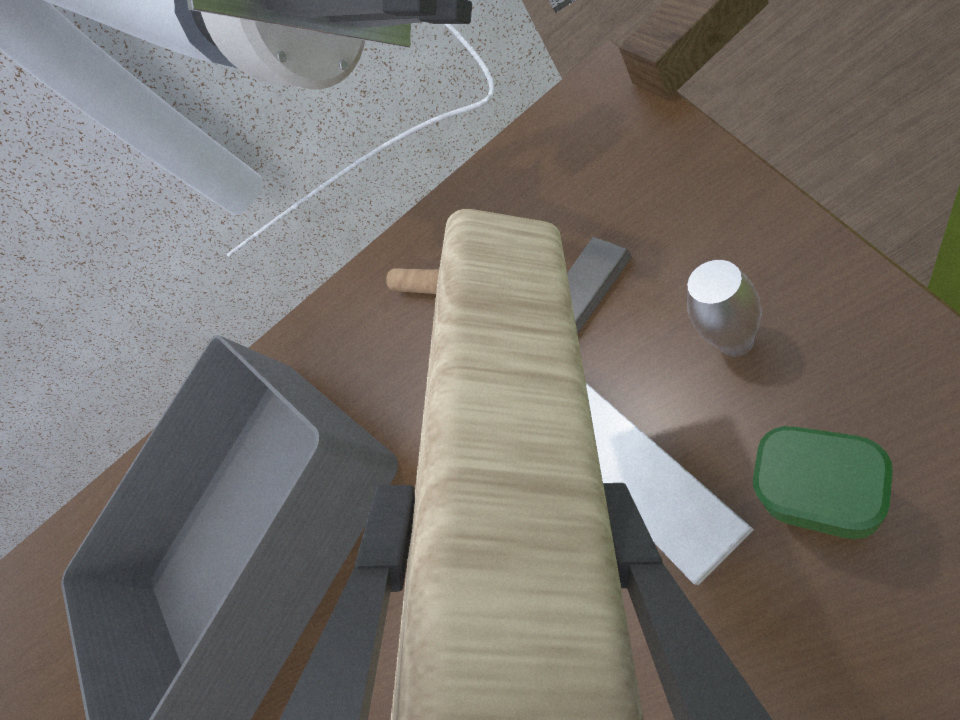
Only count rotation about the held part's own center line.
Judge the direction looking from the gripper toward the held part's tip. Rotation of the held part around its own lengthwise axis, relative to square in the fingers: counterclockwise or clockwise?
Clockwise

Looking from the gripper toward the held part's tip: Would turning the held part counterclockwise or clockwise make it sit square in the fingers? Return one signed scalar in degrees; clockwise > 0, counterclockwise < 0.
-10

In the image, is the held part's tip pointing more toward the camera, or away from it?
Away
